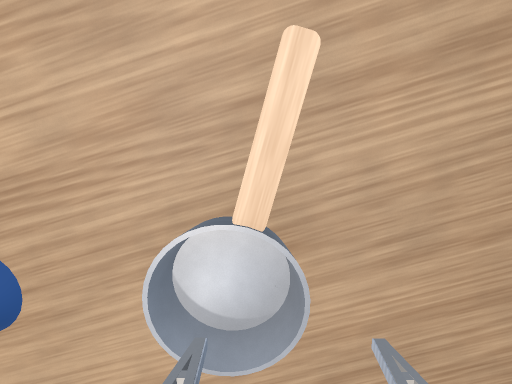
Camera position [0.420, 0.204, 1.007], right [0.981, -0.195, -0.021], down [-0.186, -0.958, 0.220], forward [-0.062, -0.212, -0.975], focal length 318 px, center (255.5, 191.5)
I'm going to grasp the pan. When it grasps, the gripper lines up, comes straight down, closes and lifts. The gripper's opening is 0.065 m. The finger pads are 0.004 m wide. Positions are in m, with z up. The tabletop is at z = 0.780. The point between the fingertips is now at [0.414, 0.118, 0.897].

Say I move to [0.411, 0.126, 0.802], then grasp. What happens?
It swings in the fingers, since they grip too far from its center of mass.

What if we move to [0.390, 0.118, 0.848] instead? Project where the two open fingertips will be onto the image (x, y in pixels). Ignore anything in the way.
[180, 288] and [298, 288]

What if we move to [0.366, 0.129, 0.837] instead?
[141, 267] and [252, 267]

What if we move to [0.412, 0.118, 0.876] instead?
[211, 312] and [352, 312]

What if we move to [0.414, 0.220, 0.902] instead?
[131, 74] and [337, 71]

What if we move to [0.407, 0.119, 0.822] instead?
[217, 261] and [320, 260]

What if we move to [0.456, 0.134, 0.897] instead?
[305, 289] and [478, 289]
